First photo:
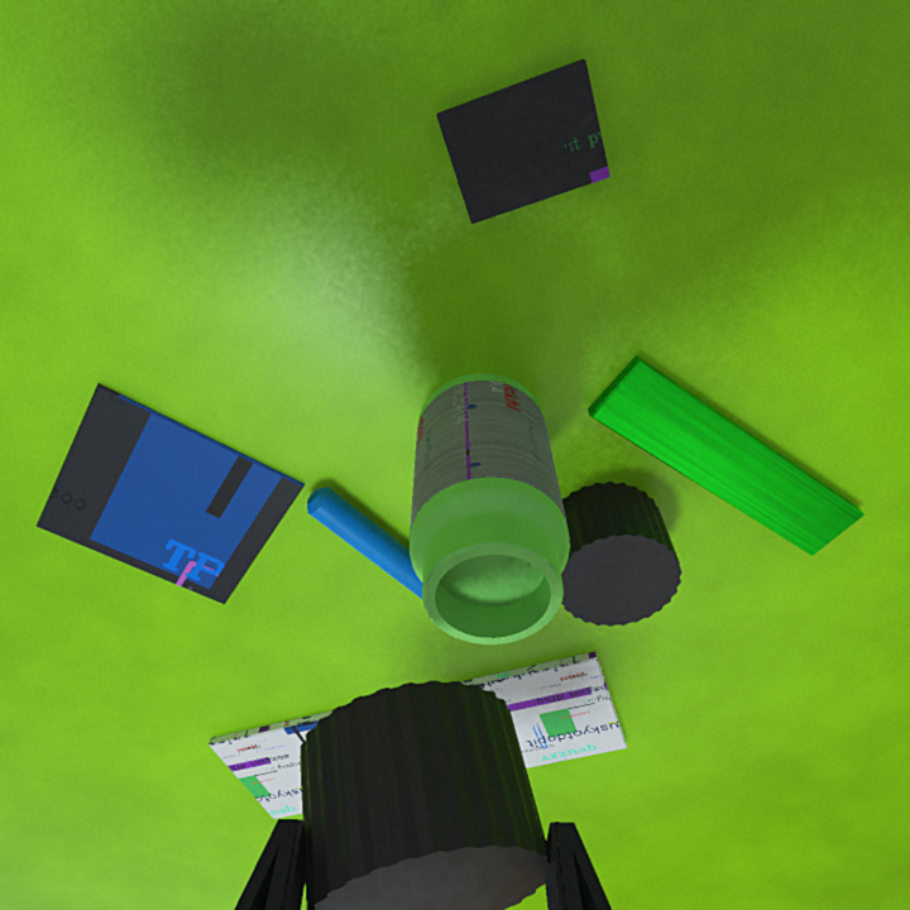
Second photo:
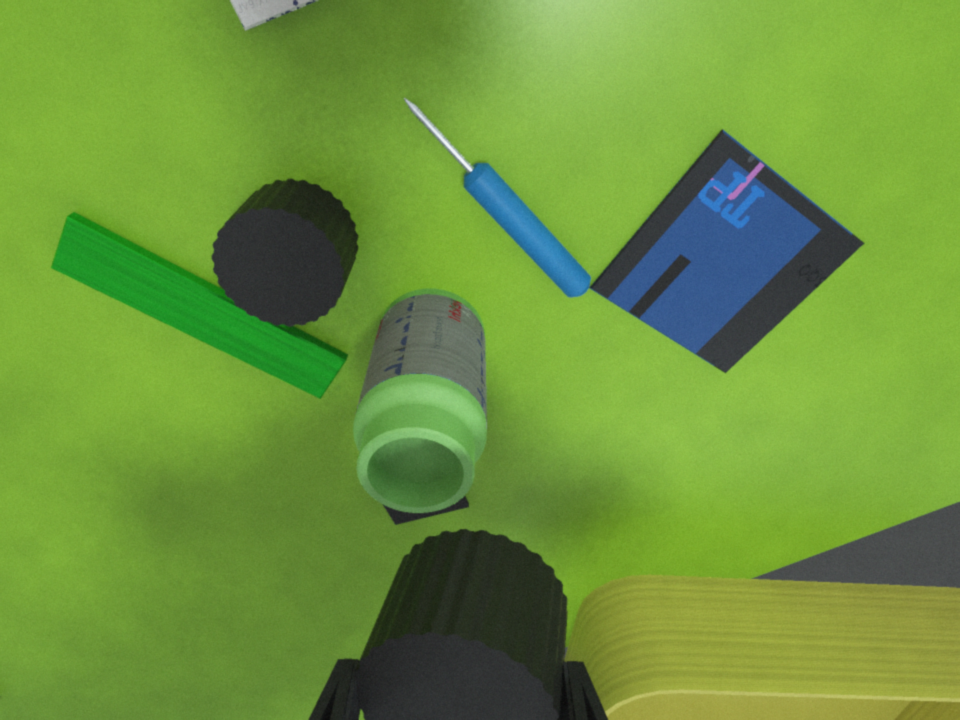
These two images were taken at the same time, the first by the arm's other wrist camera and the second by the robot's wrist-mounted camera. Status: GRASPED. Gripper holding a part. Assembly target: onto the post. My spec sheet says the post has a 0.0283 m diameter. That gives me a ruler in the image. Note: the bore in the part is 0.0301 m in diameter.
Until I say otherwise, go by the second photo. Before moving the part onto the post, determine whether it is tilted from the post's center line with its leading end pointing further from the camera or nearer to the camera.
further
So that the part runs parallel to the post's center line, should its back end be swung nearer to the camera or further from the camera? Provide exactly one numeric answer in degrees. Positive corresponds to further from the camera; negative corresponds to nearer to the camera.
8
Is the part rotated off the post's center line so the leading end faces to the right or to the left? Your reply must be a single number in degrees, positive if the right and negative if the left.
12
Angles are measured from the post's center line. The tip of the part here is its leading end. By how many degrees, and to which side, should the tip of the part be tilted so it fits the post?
12° to the left
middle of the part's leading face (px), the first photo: (408, 739)
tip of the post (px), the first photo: (492, 598)
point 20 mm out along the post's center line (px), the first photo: (498, 679)
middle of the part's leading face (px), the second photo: (480, 597)
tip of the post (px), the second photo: (415, 474)
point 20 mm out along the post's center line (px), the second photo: (407, 541)
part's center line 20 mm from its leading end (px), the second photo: (457, 690)
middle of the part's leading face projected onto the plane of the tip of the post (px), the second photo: (479, 477)
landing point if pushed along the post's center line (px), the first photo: (415, 593)
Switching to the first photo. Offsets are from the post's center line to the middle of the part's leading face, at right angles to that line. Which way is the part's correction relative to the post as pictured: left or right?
Right
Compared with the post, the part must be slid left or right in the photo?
Right
